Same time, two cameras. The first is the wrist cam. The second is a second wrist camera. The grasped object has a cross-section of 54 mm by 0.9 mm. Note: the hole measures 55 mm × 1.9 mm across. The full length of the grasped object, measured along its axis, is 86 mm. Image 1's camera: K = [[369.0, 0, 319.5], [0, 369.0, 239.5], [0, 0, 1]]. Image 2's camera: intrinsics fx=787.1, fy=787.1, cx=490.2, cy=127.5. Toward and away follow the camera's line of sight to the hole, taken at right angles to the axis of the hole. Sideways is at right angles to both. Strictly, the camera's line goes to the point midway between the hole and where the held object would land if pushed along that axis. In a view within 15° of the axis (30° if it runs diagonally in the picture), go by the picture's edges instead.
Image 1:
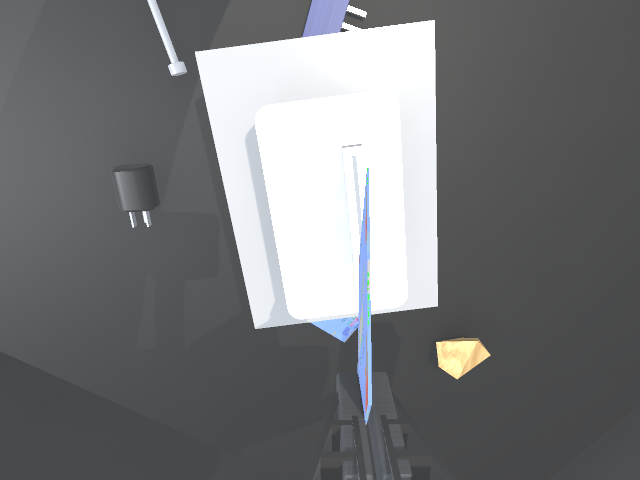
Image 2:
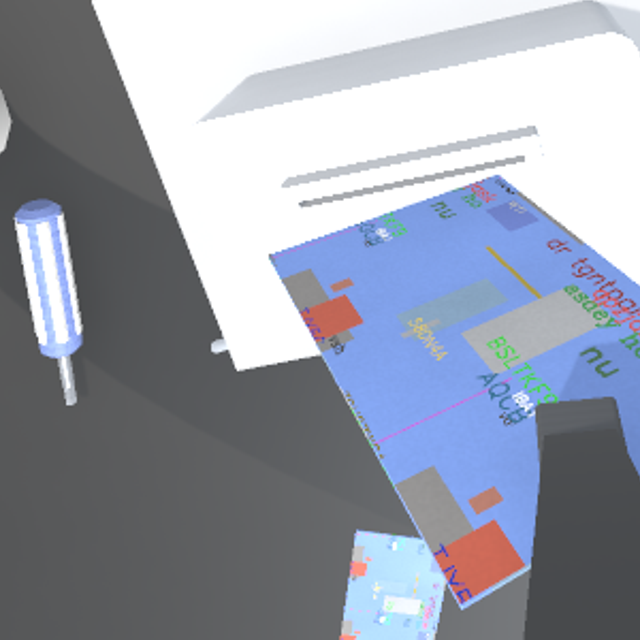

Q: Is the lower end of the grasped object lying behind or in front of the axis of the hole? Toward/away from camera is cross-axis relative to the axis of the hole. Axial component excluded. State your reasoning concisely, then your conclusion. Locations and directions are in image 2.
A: Image 2: tip at [390, 213], hole at [410, 182]
Image 1: tip at [363, 217], hole at [359, 213]
Let g be the gap along the axis, d the offset away from image 2's camera, and s the offset to the right in image 2
s ≈ -2.7 mm
In image 2 it looks 7.6 mm out along the axis: 0.4 g + 0.92 d + 0.02 s = 7.6
In image 1 it looks 2.2 mm out along the axis: 0.31 g - 0.7 d + 0.64 s = 2.2
Solving: g = 15.9 mm, d = 1.4 mm
So: behind
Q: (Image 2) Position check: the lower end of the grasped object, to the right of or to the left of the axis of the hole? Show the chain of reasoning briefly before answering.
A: Tip at [390, 213], hole at [410, 182]
Gap along the axis ≈ 15.7 mm
Pushed straight in, it lands at [398, 184]
Its miss has a component of 11.3 px to the left
Scale that way ≈ 4.26 px/mm
Offset = 11.3 / 4.26 = 2.7 mm
So: left
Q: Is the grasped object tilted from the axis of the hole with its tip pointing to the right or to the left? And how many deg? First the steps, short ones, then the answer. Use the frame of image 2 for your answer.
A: Tip at [390, 213]
50 mm back along its center line: [506, 342]
If it were straight, that would be at [351, 349]
The difference has a component of 150.1 px to the right
At about 6.16 px/mm, that's 150.1 / 6.16 = 24.4 mm
Its tail end leans asin(24.4 / 50) = 29° that way, so its tip points to the left
So: 29° left
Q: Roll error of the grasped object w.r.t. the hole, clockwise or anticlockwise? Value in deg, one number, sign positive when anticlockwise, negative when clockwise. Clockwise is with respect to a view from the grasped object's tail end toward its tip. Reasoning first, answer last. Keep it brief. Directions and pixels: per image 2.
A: Across its tip, its midline runs from [274, 253] to [492, 177]
Matched to the hole, that would run from [277, 264] to [490, 167]
So it's rolled about 6° clockwise
So: -6
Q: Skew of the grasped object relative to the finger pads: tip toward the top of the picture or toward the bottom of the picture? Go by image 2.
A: up
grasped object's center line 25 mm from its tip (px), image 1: [363, 263]
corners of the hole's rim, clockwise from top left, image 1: [352, 157], [356, 156], [365, 264], [361, 265]
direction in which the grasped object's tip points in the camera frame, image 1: [0.08, -0.76, 0.65]
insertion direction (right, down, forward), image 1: [-0.03, -0.35, 0.94]
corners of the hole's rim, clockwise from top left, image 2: [299, 201], [521, 154], [523, 162], [302, 208]
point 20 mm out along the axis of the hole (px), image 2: [401, 219]
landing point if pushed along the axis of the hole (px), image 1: [358, 207]
